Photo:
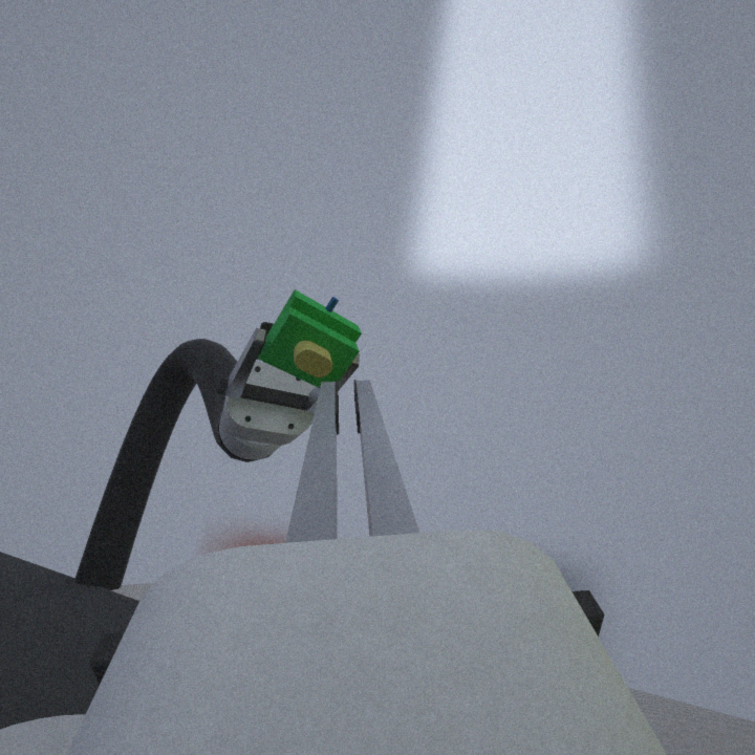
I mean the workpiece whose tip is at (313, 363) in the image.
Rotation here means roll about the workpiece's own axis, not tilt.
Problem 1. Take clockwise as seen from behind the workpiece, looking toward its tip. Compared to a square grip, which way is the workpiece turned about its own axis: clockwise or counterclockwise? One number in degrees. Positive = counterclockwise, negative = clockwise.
14.0
